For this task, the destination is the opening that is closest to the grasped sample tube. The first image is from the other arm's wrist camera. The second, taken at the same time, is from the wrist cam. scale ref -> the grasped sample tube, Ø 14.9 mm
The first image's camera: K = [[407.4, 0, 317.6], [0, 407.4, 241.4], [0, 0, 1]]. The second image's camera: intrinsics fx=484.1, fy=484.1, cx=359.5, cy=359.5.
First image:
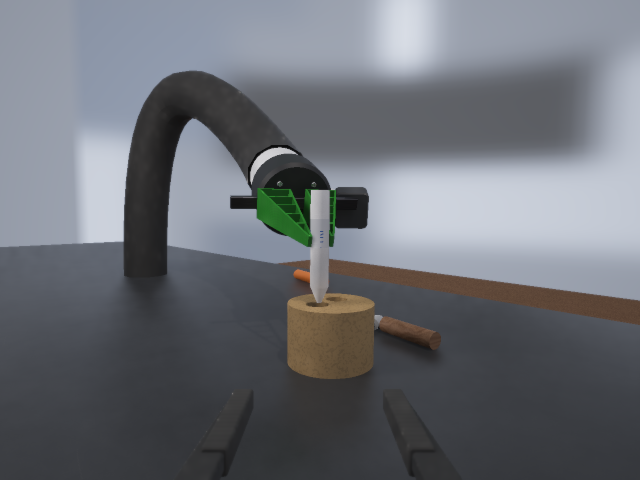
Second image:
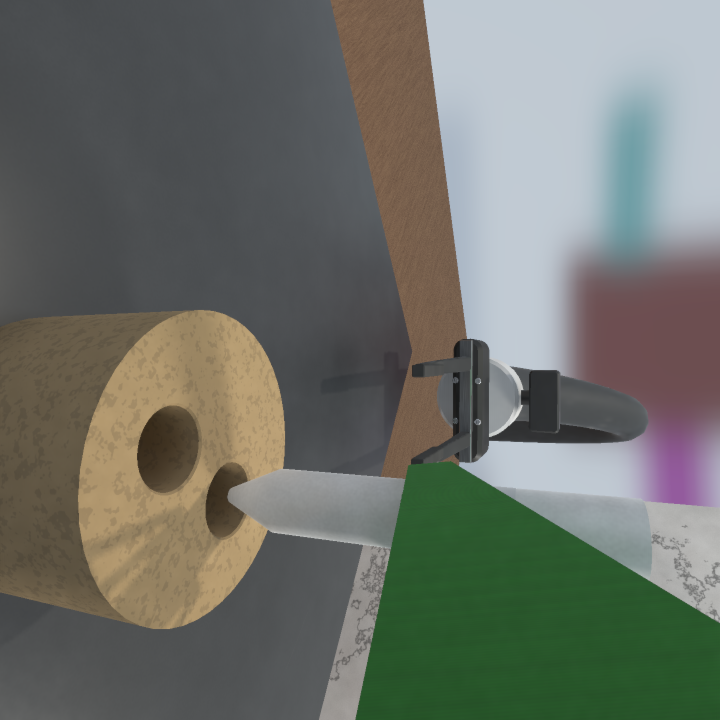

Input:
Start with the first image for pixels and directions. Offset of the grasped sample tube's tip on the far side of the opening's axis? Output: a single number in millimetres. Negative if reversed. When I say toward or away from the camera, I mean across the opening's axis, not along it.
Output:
0.9

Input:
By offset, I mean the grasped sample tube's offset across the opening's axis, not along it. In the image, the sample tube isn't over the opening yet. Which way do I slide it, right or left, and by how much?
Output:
Left, 1.4 mm
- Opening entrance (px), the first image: (317, 304)
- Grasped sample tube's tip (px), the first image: (319, 302)
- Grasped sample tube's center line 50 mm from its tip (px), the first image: (319, 241)
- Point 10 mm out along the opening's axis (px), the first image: (317, 292)
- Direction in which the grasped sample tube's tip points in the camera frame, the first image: [-0.01, 1.00, 0.09]
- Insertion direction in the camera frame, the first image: [-0.01, 1.00, 0.08]
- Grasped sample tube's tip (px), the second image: (232, 495)
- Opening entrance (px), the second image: (230, 499)
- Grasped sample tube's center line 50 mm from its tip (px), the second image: (429, 516)
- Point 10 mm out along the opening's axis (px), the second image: (264, 503)
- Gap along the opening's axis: 1.2 mm
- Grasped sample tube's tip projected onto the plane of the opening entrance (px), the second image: (227, 494)
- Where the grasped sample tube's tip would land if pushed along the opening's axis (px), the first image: (319, 303)

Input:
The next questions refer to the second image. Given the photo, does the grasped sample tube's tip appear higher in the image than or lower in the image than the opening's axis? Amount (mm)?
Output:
Higher, 1.1 mm
